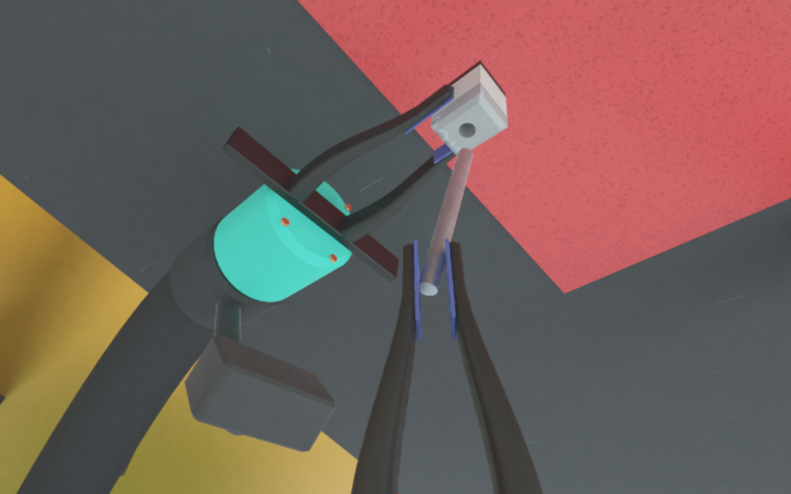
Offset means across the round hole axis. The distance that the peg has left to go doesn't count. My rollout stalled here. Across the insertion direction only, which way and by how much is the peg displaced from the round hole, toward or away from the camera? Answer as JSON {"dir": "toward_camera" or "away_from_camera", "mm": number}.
{"dir": "toward_camera", "mm": 5}

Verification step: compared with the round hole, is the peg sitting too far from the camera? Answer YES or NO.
NO

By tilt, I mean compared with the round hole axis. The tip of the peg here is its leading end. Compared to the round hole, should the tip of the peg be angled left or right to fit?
Left.

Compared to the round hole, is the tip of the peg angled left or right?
Right.
